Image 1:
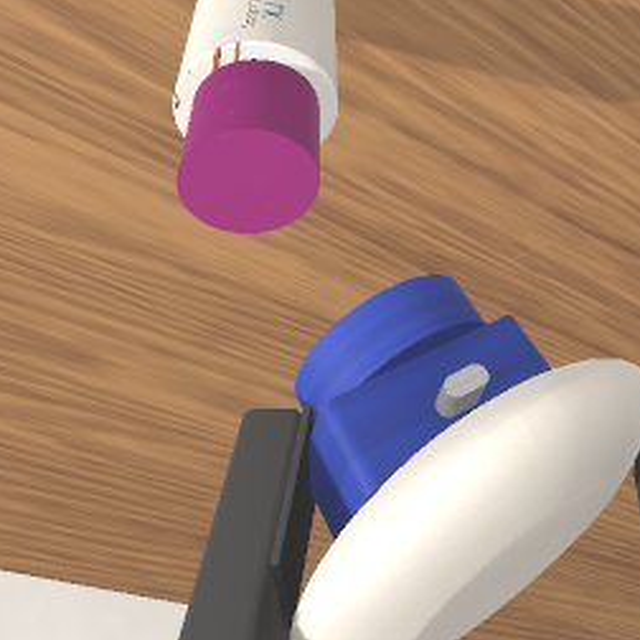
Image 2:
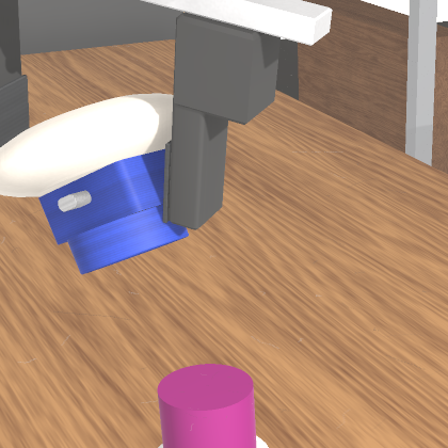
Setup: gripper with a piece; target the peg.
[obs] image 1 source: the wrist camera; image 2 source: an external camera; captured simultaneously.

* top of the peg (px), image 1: (249, 183)
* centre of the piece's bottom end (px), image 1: (380, 340)
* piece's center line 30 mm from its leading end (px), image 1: (488, 516)
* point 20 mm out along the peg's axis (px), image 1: (240, 267)
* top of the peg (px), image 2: (205, 386)
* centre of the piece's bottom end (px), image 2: (135, 255)
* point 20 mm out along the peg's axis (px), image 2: (200, 318)
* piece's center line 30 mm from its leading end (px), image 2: (91, 145)
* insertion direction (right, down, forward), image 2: [-0.01, 0.87, 0.49]
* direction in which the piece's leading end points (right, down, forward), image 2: [0.34, 0.93, 0.18]
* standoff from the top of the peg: 31.6 mm
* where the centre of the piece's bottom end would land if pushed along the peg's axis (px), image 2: (147, 361)
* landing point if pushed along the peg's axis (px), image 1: (370, 201)
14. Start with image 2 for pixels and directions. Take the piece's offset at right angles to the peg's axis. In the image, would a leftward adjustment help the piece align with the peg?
No
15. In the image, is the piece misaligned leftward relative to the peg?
Yes
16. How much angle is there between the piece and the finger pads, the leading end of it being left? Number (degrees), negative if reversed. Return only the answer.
-34.3
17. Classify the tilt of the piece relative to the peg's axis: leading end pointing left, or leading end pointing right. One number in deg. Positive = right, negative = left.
16.2
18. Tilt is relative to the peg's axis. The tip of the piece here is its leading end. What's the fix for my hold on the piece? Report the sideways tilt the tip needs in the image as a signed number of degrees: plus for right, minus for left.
-16.2°
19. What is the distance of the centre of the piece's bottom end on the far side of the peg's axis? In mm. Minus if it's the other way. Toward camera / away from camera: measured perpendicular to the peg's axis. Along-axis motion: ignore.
17.1
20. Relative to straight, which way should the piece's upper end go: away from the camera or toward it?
Its upper end should go toward the camera.
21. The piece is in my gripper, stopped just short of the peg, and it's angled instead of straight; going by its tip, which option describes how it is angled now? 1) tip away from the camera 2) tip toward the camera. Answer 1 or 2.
2
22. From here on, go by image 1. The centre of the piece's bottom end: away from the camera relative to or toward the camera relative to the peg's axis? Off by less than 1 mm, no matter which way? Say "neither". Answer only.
away
